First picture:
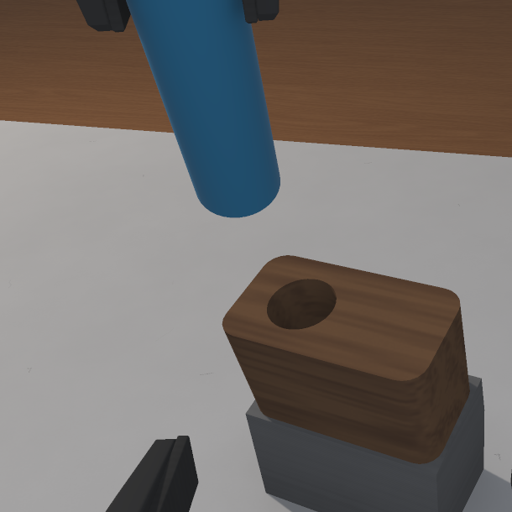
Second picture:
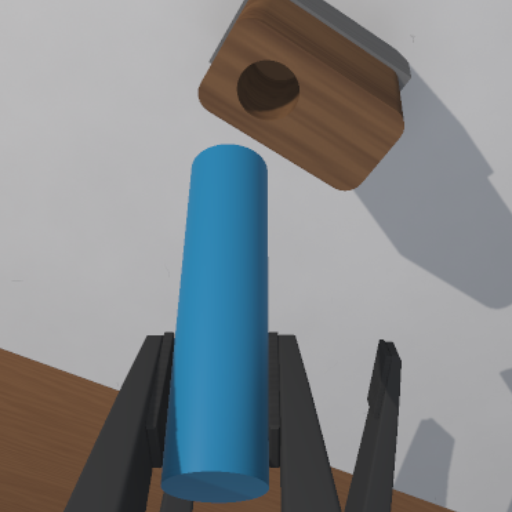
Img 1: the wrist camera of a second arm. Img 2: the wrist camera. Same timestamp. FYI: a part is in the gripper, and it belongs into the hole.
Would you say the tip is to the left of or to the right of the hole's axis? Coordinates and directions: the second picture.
Left
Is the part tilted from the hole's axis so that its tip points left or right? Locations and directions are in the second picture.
Left
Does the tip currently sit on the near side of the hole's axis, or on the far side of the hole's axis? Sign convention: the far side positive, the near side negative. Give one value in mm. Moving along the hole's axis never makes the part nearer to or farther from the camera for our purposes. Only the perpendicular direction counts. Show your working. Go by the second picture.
The second picture: tip at (229, 171), hole at (268, 91)
The first picture: tip at (238, 182), hole at (301, 303)
Let g be the gap along the axis, d the offset away from the second picture's camera, and s the offset to the right in the second picture
s ≈ -3.3 mm
In the second picture it looks 24.6 mm out along the axis: 0.38 g + 0.92 d + 0.02 s = 24.6
In the first picture it looks 34.4 mm out along the axis: 0.74 g - 0.59 d - 0.33 s = 34.4
Solving: g = 49.9 mm, d = 6.2 mm
So: 6.2
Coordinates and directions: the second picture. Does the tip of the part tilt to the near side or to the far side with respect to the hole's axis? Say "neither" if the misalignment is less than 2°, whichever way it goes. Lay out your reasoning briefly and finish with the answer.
Tip at (229, 171)
50 mm back along its center line: (222, 325)
If it were straight, that would be at (190, 280)
The difference has a component of 41.3 px to the far side
At about 3.25 px/mm, that's 41.3 / 3.25 = 12.7 mm
Its tail end leans asin(12.7 / 50) = 15° that way, so its tip points to the near side
So: Near side
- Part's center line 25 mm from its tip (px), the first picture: (219, 114)
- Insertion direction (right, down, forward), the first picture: [0.14, 0.68, 0.72]
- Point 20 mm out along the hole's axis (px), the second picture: (260, 114)
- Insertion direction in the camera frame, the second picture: [0.13, -0.56, 0.81]
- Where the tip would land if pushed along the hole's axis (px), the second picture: (254, 103)
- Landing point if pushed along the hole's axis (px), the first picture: (285, 316)
